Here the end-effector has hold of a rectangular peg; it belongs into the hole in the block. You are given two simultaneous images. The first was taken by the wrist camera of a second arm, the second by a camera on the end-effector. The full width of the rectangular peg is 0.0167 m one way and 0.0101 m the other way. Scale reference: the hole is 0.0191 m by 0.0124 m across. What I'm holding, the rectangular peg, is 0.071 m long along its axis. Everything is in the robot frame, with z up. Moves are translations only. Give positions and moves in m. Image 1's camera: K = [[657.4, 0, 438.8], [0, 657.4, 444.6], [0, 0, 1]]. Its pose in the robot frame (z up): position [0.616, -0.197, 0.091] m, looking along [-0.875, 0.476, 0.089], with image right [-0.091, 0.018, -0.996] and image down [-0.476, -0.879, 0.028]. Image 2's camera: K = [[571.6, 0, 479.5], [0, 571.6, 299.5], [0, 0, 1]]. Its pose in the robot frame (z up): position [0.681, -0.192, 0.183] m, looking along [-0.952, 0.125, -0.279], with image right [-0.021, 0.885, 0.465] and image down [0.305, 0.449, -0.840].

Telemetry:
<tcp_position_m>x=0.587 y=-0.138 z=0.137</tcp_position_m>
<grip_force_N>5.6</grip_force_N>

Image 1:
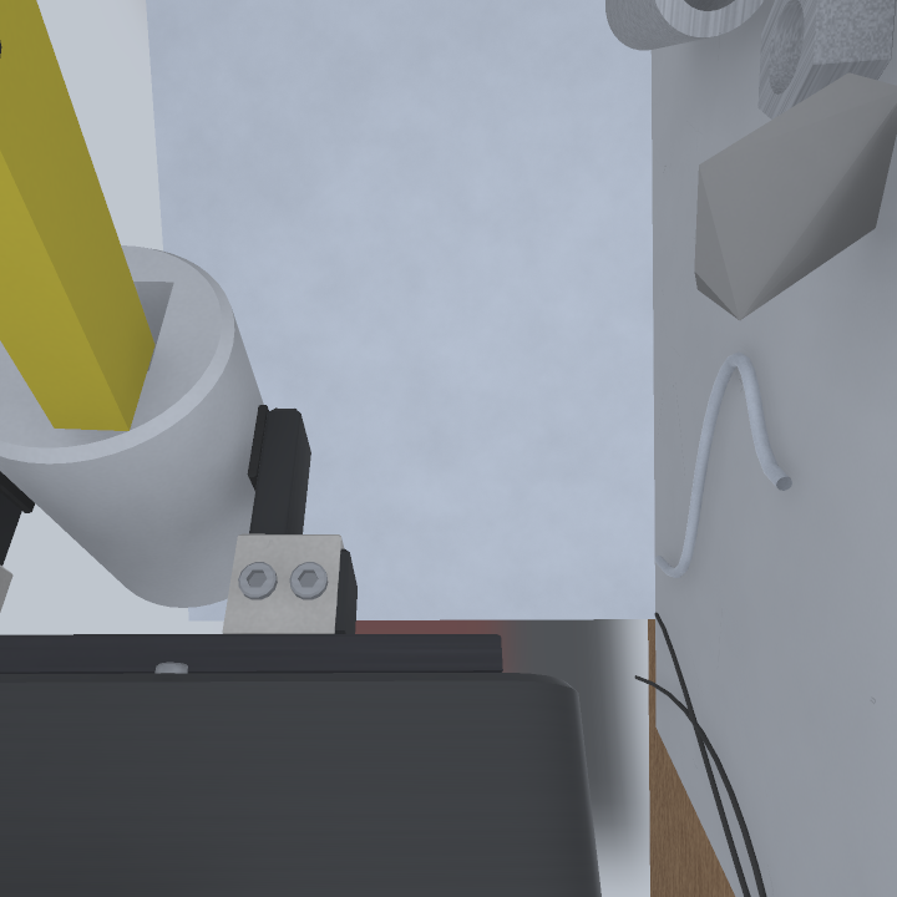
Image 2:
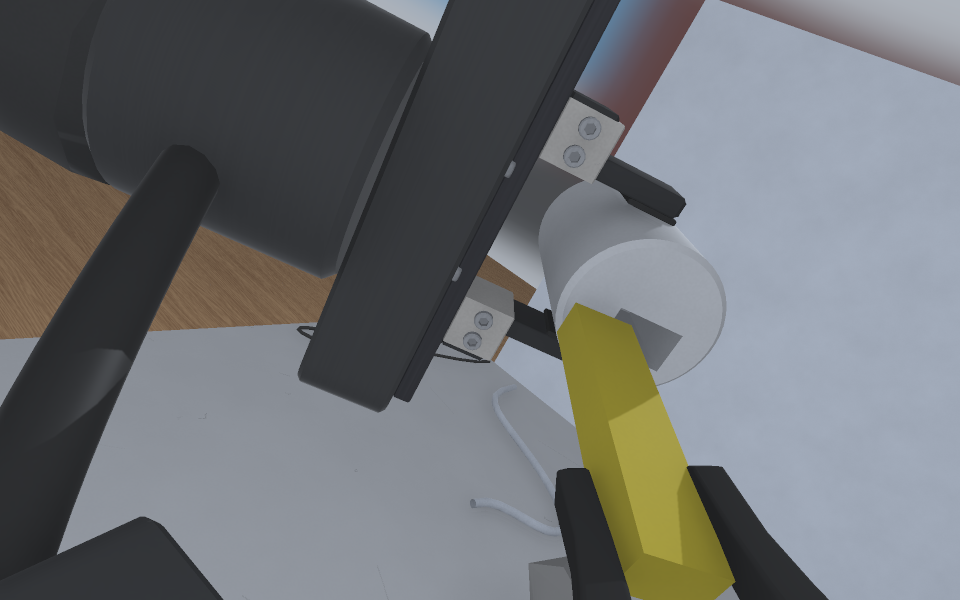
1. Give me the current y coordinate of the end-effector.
-0.138 m
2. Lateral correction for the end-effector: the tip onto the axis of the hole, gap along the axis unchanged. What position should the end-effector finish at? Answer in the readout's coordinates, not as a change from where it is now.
x=0.586 y=-0.125 z=0.139
